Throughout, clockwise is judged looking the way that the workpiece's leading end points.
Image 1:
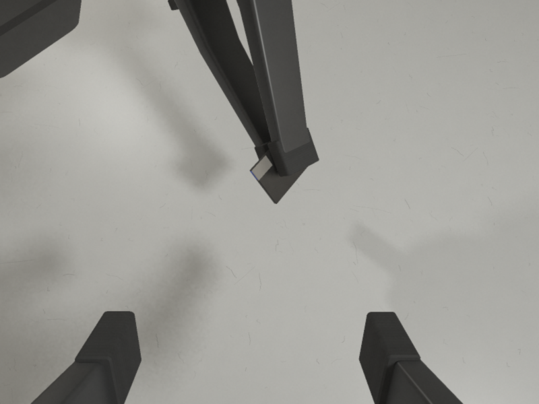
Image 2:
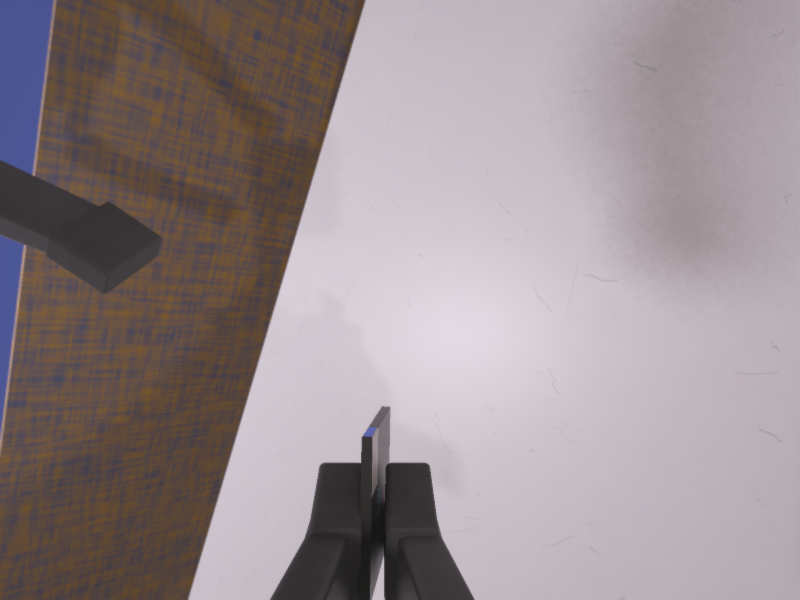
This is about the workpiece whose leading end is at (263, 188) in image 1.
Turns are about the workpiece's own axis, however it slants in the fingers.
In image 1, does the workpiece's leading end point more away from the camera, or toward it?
toward
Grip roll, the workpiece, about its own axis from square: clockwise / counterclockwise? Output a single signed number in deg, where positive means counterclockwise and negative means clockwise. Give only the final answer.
+9
